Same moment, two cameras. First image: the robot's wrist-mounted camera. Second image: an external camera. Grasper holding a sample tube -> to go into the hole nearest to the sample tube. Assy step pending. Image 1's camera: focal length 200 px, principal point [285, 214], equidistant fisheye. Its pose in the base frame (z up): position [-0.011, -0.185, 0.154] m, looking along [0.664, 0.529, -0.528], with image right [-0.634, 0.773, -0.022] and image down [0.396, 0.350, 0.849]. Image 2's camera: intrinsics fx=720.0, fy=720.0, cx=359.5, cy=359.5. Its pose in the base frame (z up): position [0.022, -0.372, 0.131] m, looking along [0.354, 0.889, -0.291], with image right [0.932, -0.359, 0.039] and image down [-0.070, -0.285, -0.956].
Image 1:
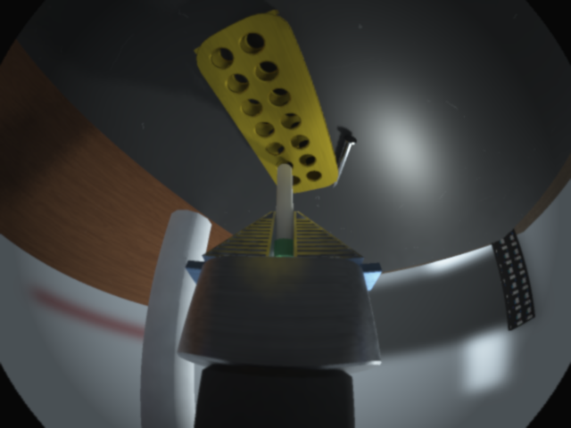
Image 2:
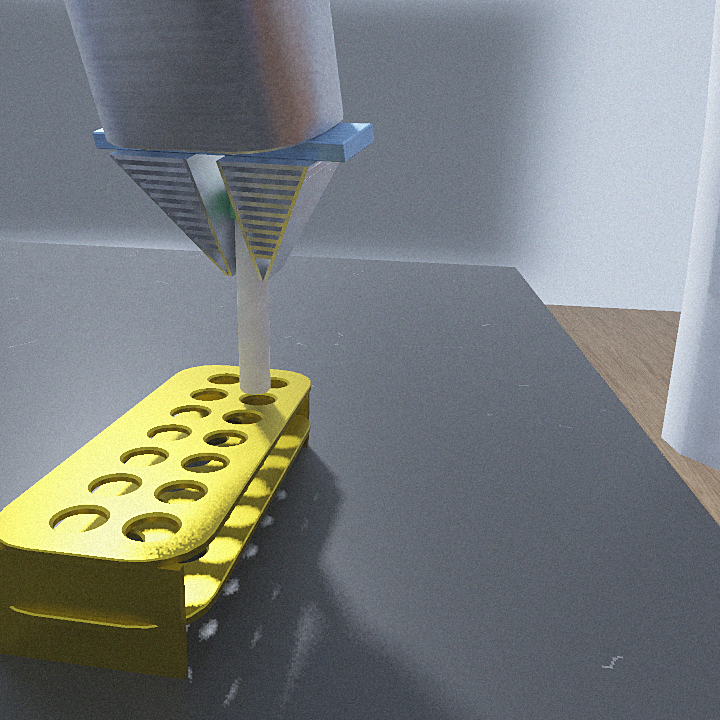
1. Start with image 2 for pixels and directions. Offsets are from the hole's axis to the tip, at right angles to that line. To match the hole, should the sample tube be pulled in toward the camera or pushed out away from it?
Pushed out
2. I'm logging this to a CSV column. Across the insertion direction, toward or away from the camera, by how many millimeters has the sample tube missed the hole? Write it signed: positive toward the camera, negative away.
2
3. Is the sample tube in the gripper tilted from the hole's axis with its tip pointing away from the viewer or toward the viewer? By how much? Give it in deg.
toward, 1°
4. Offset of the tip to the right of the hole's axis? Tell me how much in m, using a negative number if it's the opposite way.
-0.001
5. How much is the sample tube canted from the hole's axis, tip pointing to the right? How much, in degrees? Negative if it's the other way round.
1
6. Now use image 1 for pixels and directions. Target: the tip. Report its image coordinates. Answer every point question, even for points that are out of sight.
[284, 168]
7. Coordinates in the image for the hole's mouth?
[284, 166]
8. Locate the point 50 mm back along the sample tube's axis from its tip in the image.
[284, 221]
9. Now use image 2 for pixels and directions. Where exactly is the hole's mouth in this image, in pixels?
[258, 398]
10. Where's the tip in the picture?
[255, 389]
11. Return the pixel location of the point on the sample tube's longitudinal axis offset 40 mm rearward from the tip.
[252, 287]
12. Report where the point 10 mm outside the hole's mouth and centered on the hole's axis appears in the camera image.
[258, 374]
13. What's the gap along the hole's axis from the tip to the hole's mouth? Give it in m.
0.004 m
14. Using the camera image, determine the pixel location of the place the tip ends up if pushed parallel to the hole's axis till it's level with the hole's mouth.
[255, 400]
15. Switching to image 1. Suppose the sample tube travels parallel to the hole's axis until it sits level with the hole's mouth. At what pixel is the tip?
[284, 165]
